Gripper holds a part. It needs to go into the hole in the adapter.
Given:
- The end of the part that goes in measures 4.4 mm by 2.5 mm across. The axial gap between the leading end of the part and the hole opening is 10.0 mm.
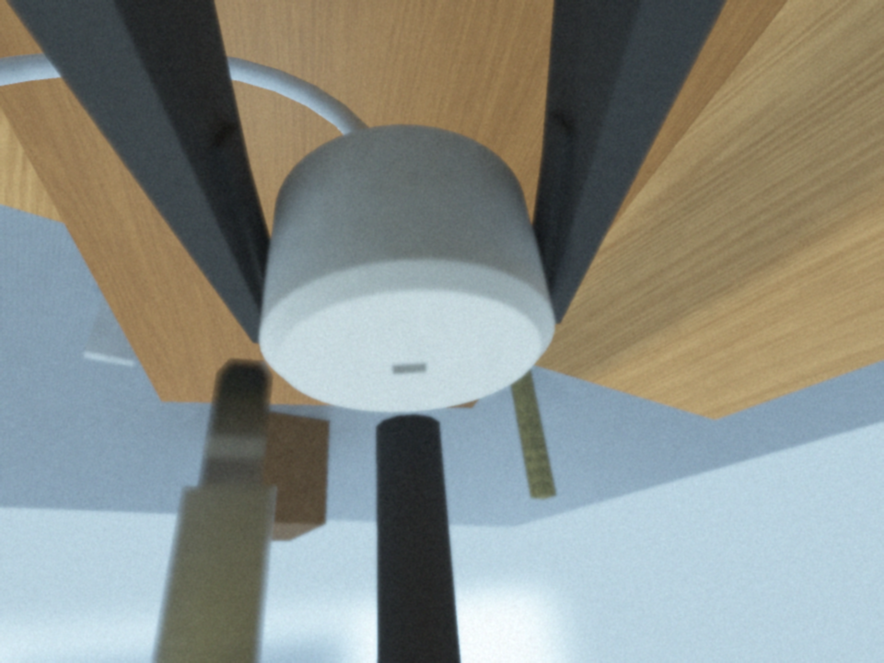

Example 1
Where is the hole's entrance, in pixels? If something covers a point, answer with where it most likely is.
(409, 368)
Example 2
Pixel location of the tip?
(247, 363)
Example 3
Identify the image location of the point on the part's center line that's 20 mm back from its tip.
(212, 624)
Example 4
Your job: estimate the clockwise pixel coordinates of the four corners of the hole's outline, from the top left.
(391, 365), (426, 362), (427, 372), (392, 374)
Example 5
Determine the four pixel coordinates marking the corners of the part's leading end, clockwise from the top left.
(230, 358), (264, 361), (263, 368), (230, 366)
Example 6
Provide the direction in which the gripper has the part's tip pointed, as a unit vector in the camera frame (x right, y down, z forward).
[-0.08, -0.86, 0.50]
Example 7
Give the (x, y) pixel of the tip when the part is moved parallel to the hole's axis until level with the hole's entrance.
(258, 274)
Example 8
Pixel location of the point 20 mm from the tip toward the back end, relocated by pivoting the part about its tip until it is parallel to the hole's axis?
(214, 624)
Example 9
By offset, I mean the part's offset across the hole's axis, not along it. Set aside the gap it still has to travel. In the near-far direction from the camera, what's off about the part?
It's too near the camera.
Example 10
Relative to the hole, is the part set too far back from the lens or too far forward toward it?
Too far forward toward the lens, 22 mm.
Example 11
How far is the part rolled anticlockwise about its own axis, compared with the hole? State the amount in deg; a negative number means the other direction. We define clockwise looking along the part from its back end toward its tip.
-19
